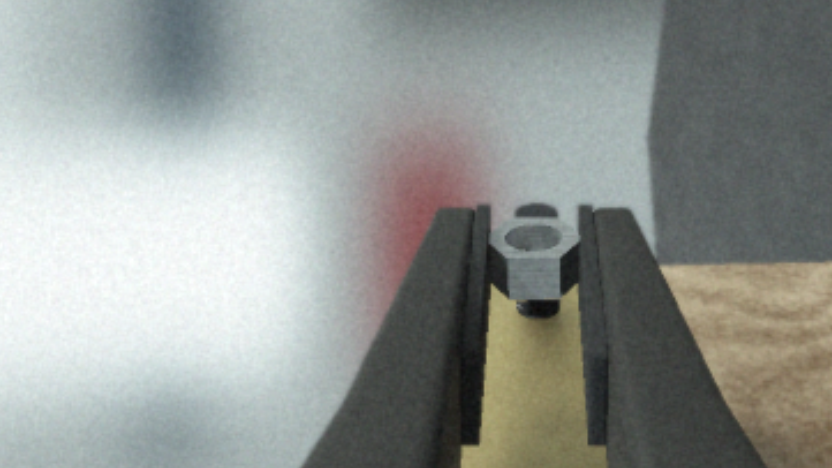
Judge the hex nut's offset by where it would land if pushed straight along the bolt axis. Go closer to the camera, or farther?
Farther.
